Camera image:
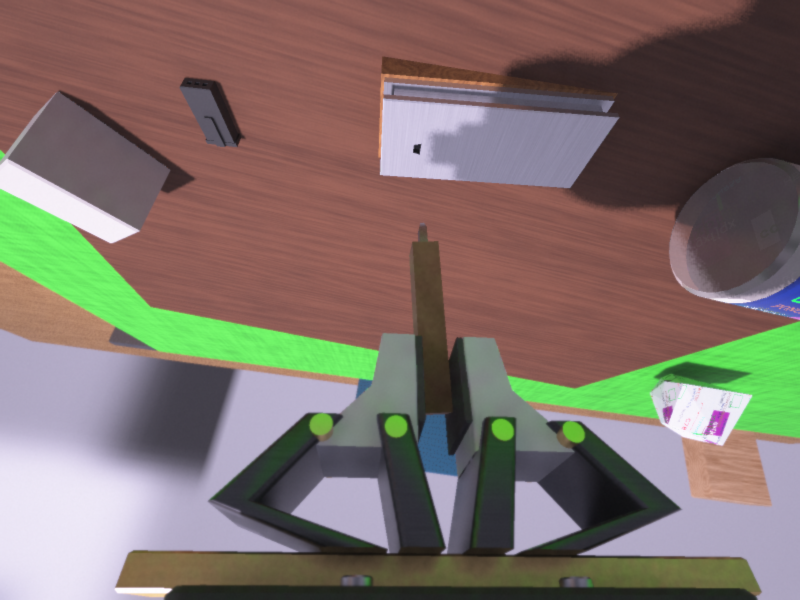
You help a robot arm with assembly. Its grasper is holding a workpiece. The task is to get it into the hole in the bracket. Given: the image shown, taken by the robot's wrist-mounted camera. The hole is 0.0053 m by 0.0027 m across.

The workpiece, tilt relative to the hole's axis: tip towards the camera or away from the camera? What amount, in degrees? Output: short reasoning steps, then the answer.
Tip at (421, 224)
50 mm back along its center line: (433, 389)
If it were straight, that would be at (422, 386)
The difference has a component of 4.2 px away from the camera
At about 0.82 px/mm, that's 4.2 / 0.82 = 5.1 mm
Its rear end leans asin(5.1 / 50) = 6° that way, so its tip points towards the camera
So: towards, 6°
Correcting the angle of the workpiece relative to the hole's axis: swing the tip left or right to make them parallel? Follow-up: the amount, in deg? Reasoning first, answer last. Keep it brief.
Tip at (421, 224)
50 mm back along its center line: (433, 389)
If it were straight, that would be at (422, 386)
The difference has a component of 11.4 px right
At about 3.83 px/mm, that's 11.4 / 3.83 = 3.0 mm
Its rear end leans asin(3.0 / 50) = 3° that way, so its tip points left
So: right, 3°
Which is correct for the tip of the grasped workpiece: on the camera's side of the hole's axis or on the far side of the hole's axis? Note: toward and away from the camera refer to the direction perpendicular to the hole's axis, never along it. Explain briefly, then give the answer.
Tip at (421, 224), hole at (416, 149)
Gap along the axis ≈ 38.2 mm
Pushed straight in, it lands at (421, 134)
Its miss has a component of 14.5 px towards the camera
Scale that way ≈ 2.2 px/mm
Offset = 14.5 / 2.2 = 6.6 mm
So: camera's side
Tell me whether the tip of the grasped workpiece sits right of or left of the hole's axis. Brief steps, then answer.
Tip at (421, 224), hole at (416, 149)
Gap along the axis ≈ 38.2 mm
Pushed straight in, it lands at (421, 134)
Its miss has a component of 4.4 px right
Scale that way ≈ 2.8 px/mm
Offset = 4.4 / 2.8 = 1.6 mm
So: right
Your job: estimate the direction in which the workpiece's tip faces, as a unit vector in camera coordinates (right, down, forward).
[-0.04, -0.94, 0.33]
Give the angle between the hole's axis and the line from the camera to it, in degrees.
44°
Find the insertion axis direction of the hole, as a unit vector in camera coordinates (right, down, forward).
[0.02, -0.91, 0.42]
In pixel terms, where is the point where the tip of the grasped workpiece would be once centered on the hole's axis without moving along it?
(416, 236)
